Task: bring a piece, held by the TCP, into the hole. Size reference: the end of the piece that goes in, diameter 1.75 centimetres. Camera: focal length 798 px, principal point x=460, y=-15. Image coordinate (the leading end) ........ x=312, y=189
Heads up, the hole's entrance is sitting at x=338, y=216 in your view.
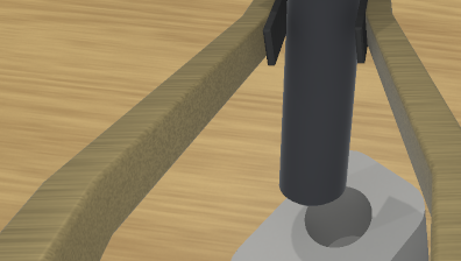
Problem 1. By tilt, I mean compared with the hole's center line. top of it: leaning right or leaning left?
right

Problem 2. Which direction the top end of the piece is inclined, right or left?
It is inclined to the right.

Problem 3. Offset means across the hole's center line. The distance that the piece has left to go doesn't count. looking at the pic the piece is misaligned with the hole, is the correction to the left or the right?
to the right

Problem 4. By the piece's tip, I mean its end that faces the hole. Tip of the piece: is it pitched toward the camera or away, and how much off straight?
Toward, 17°

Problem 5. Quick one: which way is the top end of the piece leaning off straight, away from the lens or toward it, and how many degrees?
Away from the lens, 17°

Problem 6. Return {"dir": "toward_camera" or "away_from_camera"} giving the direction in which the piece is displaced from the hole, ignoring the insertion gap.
{"dir": "away_from_camera"}

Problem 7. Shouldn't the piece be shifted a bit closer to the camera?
Yes
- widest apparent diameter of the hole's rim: 69 px
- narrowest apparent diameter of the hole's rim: 59 px
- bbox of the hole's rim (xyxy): [304, 186, 372, 247]
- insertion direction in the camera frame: [0.01, 0.70, 0.71]
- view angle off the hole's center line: 30°
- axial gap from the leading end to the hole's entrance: 10.7 mm
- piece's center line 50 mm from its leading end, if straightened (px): x=281, y=70
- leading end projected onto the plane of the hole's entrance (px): x=318, y=209
